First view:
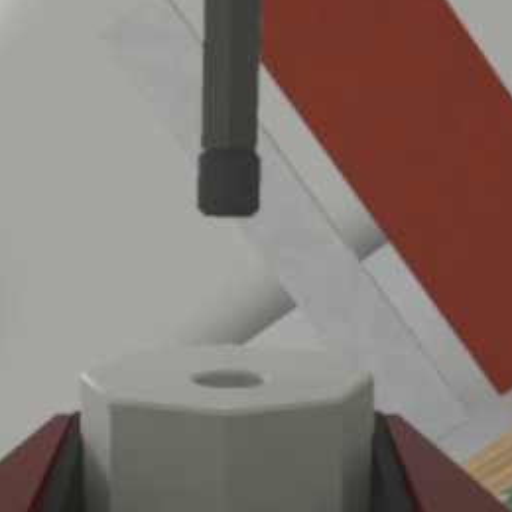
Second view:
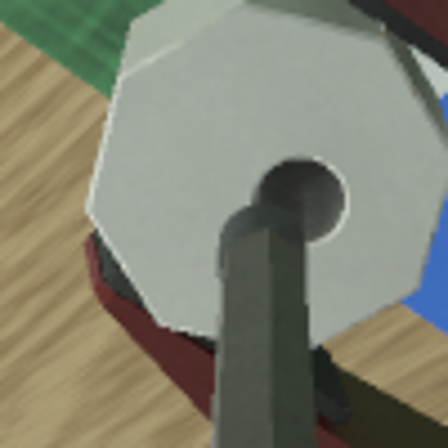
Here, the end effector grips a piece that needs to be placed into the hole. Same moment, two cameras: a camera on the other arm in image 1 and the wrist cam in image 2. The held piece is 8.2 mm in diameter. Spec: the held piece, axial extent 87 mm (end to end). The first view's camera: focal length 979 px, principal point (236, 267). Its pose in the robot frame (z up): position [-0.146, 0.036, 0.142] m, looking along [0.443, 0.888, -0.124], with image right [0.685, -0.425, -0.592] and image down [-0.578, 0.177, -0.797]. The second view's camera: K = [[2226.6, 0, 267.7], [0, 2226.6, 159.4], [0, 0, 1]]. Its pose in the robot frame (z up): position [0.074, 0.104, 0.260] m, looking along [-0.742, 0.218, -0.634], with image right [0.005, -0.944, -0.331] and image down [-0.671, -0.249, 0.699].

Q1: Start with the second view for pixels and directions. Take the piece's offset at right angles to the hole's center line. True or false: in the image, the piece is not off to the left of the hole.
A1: False

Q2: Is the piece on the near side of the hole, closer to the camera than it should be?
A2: Yes

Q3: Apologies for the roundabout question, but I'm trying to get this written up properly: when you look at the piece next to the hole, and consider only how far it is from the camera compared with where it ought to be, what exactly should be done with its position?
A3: Move it farther from the camera

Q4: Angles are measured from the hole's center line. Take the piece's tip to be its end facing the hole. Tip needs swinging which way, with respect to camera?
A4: Toward the camera.

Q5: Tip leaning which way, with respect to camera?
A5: Away from the camera.

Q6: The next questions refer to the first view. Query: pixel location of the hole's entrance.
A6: (230, 378)

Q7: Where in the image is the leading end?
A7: (228, 216)

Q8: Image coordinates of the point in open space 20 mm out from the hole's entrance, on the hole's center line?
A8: (230, 222)

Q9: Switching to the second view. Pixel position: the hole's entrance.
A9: (300, 202)

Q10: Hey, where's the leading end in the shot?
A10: (262, 242)

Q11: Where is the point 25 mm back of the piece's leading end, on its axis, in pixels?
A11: (262, 329)

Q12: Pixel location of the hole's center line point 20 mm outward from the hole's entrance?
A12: (304, 266)

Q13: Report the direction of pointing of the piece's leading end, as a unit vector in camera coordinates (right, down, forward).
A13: [0.00, -0.26, 0.97]

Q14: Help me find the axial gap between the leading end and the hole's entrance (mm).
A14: 20.5

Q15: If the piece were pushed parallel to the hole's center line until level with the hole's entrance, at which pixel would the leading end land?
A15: (262, 178)

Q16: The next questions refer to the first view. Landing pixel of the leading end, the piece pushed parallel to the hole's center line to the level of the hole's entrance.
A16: (228, 370)
